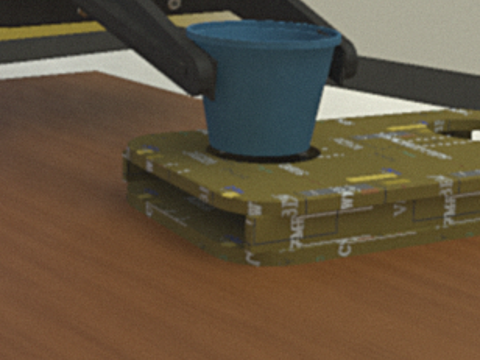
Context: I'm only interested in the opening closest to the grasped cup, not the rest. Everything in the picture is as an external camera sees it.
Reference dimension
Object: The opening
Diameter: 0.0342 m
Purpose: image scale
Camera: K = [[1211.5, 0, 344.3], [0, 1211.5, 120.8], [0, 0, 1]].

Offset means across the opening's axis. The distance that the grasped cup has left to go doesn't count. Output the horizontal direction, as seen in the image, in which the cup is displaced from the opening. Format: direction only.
left
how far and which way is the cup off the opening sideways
1.2 mm left
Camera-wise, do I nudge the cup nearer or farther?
farther
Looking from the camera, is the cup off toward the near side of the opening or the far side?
Near side
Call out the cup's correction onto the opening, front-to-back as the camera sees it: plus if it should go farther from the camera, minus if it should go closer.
+3.3 mm
